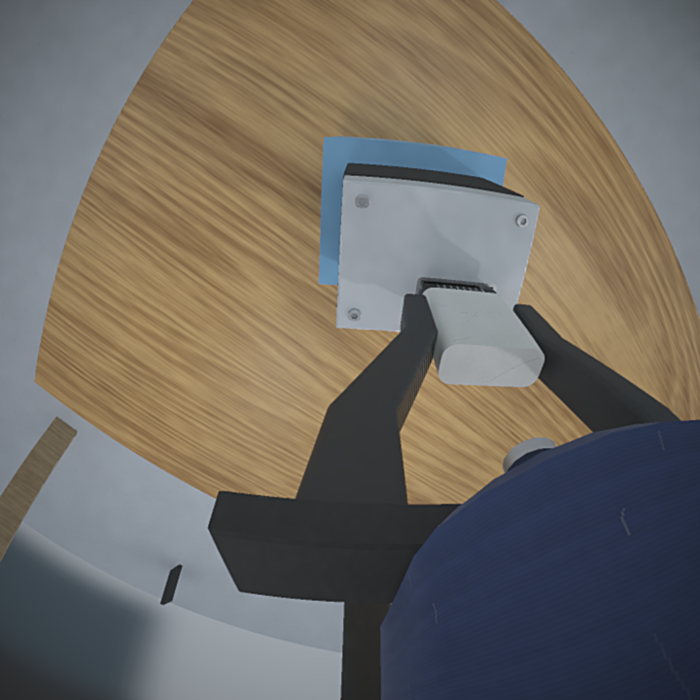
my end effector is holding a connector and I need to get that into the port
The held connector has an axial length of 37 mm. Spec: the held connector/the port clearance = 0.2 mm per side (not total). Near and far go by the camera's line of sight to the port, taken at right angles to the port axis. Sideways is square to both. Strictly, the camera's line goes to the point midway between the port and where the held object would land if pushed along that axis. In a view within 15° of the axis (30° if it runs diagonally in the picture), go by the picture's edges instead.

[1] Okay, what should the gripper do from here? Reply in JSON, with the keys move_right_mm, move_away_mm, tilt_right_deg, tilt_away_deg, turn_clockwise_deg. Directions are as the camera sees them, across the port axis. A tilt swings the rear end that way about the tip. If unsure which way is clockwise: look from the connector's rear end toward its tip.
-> {"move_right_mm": 0.0, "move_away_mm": 0.0, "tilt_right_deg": 0, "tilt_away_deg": 0, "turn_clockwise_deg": 0}
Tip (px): (457, 297)
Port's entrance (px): (455, 294)
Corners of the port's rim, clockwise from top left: (420, 279), (493, 287), (488, 309), (417, 303)
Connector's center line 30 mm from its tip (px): (484, 349)
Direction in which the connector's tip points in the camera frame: [0.02, -0.54, 0.84]
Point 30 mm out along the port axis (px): (482, 346)
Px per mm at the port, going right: 3.2
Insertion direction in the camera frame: [0.02, -0.54, 0.84]
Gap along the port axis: 1.8 mm
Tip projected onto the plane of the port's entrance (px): (456, 294)
